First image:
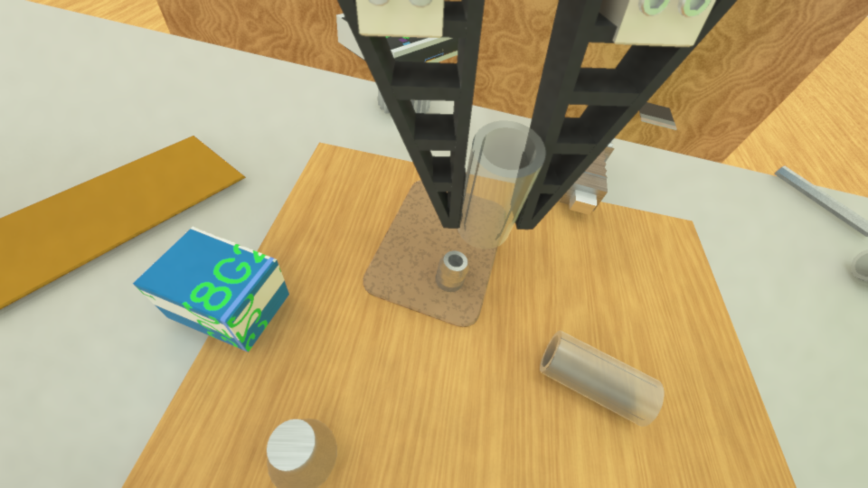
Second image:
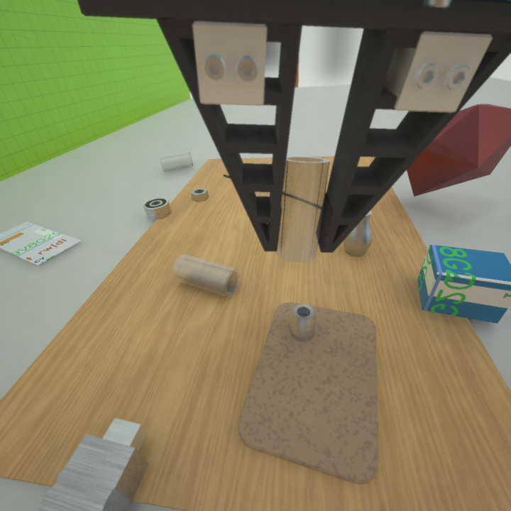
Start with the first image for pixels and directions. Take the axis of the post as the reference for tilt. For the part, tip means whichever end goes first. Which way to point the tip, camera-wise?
Toward the camera.
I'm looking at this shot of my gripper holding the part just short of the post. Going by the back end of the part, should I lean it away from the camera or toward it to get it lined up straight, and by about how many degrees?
Away from the camera, 12°
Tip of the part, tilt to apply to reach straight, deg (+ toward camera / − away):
12°
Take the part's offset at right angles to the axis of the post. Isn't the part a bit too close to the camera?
Yes
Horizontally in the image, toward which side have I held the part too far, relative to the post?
The right.
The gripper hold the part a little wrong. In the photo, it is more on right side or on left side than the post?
Right side
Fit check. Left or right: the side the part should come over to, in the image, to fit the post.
Left
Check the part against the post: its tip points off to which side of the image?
Right
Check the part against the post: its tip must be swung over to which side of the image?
Left
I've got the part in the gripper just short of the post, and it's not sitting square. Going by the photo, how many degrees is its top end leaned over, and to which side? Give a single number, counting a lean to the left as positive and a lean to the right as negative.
2°
